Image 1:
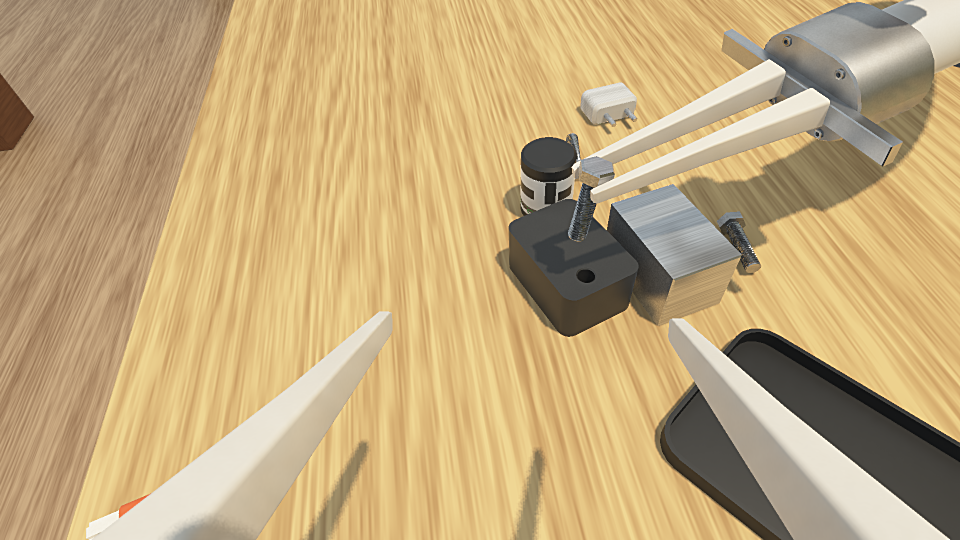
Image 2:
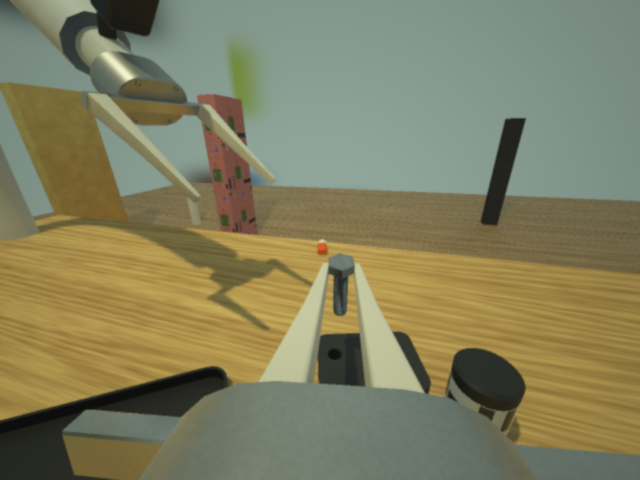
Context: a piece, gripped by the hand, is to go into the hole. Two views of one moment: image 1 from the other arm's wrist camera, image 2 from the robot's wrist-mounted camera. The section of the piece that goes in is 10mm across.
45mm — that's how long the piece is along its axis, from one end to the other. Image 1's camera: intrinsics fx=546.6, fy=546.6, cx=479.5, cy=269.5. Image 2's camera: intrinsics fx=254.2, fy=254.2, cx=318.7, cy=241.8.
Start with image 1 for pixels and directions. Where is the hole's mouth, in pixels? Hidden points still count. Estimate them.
[586, 275]
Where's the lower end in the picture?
[576, 235]
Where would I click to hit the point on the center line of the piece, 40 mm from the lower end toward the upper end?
[595, 174]
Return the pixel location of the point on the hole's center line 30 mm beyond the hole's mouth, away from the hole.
[591, 239]
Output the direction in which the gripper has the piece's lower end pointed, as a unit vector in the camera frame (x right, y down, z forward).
[-0.10, 0.69, 0.71]
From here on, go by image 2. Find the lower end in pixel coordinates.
[339, 311]
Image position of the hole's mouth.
[334, 353]
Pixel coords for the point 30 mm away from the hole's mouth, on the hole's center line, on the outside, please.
[335, 321]
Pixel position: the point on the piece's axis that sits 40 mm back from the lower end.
[341, 266]
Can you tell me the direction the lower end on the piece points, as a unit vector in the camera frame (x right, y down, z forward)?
[0.03, 0.84, 0.54]
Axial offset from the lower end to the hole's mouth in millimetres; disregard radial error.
32.8 mm
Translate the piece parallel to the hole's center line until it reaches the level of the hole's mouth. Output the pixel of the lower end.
[339, 346]
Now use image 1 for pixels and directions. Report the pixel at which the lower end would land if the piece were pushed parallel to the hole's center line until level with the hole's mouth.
[572, 275]
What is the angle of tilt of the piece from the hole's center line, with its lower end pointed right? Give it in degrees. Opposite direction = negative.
-8
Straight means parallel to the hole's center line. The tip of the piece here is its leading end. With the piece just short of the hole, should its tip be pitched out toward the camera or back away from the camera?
Back away from the camera
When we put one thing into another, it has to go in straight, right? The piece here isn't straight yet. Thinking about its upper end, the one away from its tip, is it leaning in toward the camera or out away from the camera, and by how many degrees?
Out away from the camera, 6 degrees.
